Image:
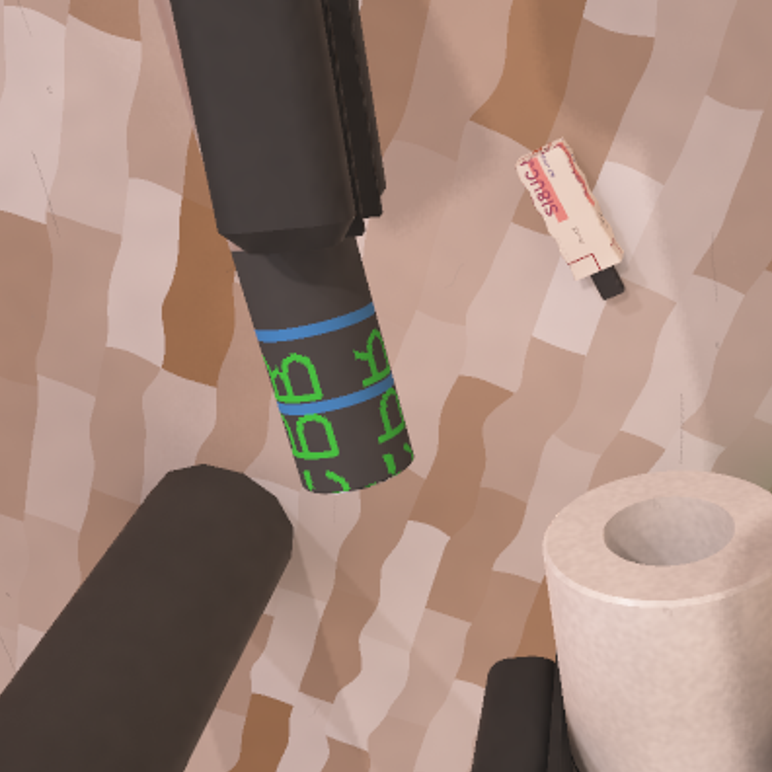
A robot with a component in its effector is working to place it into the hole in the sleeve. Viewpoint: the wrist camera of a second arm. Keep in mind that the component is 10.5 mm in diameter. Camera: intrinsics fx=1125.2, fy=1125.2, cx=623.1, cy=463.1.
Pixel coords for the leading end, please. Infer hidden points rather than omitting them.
[359, 473]
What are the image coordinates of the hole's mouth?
[668, 529]
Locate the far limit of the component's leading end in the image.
[364, 456]
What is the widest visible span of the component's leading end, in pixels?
110
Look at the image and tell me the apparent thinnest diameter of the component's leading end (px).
32
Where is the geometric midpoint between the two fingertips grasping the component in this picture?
[316, 230]
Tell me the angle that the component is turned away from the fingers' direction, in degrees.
6
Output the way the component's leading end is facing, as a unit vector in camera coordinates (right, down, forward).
[0.18, 0.92, 0.34]
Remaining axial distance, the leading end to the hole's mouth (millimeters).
5 mm
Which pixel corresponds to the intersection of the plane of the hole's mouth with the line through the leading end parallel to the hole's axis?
[370, 522]
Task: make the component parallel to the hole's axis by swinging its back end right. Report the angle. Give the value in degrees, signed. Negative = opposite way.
+5
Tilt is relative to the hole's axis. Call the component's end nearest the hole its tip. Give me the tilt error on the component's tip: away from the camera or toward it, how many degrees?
Toward the camera, 8°
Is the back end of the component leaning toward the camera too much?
No
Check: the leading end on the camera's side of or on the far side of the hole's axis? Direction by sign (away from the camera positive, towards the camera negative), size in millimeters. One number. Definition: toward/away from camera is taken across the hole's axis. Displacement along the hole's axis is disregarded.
+10
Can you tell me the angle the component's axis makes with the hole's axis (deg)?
9
